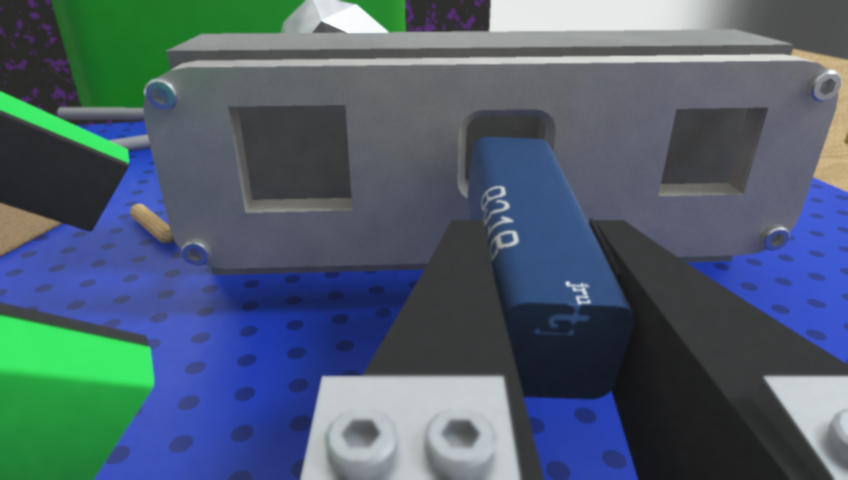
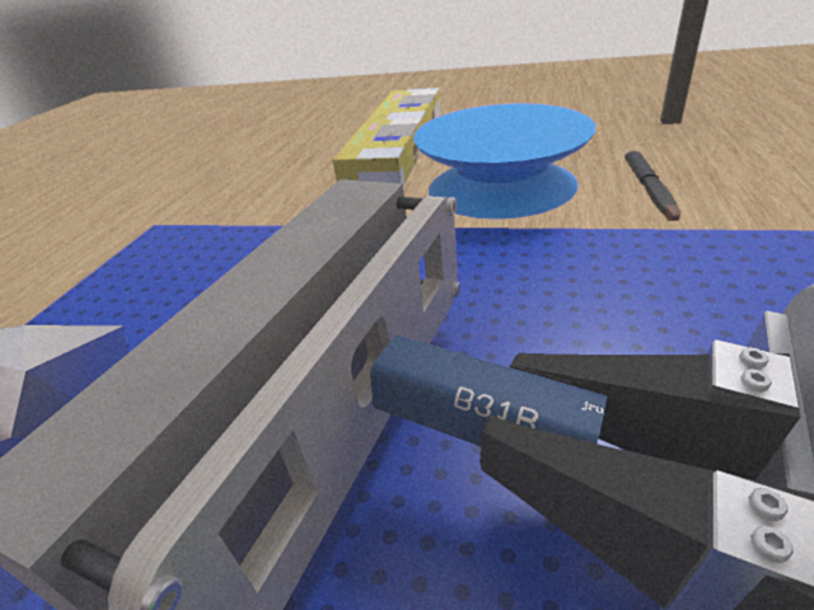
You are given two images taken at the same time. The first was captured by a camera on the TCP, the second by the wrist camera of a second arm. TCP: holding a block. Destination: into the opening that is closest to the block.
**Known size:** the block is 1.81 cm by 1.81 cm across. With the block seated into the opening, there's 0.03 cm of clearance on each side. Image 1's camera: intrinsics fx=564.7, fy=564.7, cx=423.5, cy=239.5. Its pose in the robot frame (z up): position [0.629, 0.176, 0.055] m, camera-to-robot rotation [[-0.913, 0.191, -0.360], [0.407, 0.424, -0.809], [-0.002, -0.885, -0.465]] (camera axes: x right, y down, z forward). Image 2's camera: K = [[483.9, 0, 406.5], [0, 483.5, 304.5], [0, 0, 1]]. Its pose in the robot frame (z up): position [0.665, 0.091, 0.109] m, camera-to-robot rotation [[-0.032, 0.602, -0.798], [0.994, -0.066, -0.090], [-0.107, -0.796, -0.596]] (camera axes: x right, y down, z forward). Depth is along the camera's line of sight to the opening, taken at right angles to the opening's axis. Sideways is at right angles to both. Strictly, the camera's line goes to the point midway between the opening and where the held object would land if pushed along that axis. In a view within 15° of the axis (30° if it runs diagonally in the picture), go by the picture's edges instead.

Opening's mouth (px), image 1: (505, 157)
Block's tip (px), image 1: (508, 174)
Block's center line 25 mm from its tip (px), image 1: (524, 228)
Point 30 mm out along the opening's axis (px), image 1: (533, 209)
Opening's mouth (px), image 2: (373, 361)
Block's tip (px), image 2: (386, 371)
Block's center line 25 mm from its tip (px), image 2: (464, 396)
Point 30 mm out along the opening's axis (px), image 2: (469, 383)
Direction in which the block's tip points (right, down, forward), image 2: [-0.90, -0.24, 0.37]
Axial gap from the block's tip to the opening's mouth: 4.0 mm
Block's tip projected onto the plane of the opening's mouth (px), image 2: (374, 368)
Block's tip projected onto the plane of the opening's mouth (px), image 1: (505, 168)

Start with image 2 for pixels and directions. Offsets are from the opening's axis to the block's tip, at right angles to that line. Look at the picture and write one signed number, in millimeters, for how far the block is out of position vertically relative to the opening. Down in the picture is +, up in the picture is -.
+1.8 mm

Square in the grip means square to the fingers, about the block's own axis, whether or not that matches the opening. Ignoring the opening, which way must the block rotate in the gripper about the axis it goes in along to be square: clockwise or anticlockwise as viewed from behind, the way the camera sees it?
anticlockwise

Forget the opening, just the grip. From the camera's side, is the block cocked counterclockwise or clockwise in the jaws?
clockwise

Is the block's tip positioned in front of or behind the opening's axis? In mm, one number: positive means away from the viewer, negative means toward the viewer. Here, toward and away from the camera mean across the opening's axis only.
2.1

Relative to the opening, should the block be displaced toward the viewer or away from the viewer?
Toward the viewer

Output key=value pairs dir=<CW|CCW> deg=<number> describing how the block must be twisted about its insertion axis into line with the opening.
dir=CCW deg=3

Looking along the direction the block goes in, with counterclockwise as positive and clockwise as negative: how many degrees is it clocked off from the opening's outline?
-3°

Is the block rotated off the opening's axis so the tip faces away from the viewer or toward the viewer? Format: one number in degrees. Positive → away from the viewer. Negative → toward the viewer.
-1

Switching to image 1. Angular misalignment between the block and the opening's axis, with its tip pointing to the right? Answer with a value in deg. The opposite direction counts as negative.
4

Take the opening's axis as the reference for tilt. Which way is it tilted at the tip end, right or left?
right
